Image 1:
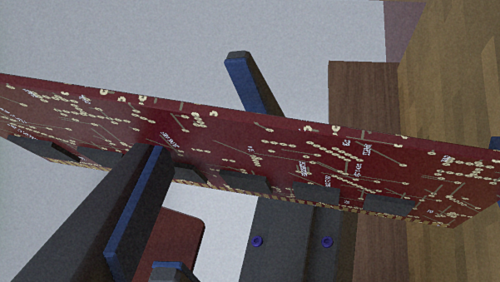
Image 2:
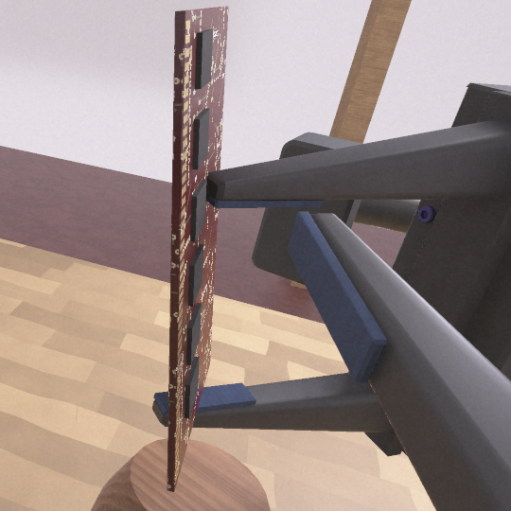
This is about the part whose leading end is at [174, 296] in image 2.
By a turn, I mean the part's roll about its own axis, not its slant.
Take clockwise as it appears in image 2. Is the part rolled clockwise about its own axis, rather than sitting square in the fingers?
No
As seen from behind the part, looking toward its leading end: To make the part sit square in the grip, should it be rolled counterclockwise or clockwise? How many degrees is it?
10° counterclockwise
